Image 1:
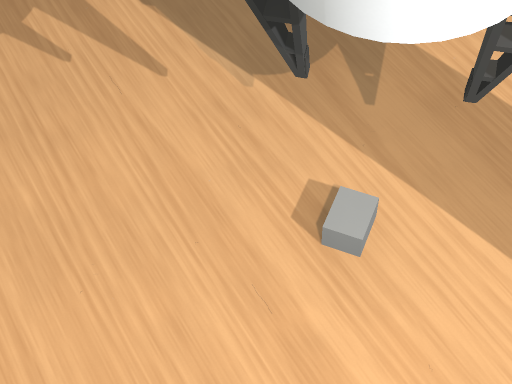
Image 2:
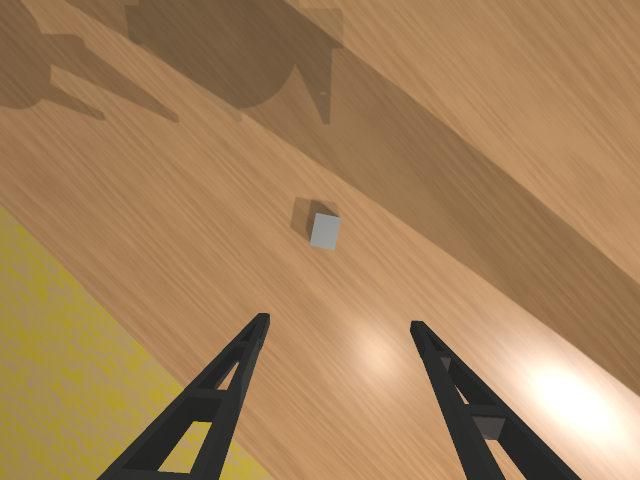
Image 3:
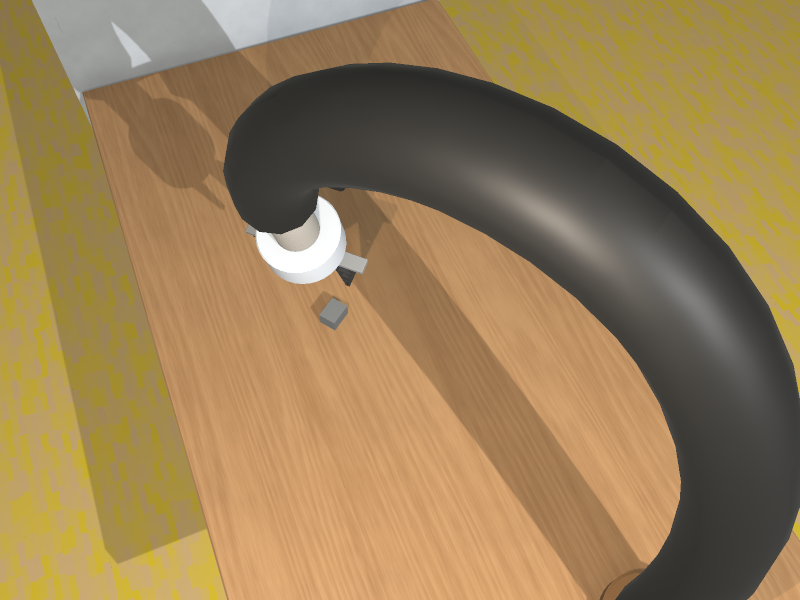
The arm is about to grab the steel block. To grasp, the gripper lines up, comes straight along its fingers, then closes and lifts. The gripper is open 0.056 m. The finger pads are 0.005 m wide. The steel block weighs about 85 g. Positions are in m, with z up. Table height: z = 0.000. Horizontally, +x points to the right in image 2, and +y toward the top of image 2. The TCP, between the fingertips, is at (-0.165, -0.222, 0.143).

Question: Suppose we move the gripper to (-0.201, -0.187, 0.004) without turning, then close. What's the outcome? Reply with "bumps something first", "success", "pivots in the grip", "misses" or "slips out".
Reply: bumps something first

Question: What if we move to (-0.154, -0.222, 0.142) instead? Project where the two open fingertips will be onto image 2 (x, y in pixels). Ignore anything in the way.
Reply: (296, 317) and (435, 324)

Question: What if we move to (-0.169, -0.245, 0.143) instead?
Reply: (261, 372) and (398, 380)

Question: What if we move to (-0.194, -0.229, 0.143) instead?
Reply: (199, 332) and (337, 339)

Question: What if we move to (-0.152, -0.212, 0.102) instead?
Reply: (309, 271) and (412, 275)

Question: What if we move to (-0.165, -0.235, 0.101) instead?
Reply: (286, 311) and (386, 316)

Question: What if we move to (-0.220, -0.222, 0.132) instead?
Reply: (153, 307) and (277, 313)

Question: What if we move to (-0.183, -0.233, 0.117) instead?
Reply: (244, 318) and (355, 324)

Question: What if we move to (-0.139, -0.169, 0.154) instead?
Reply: (335, 179) and (503, 185)
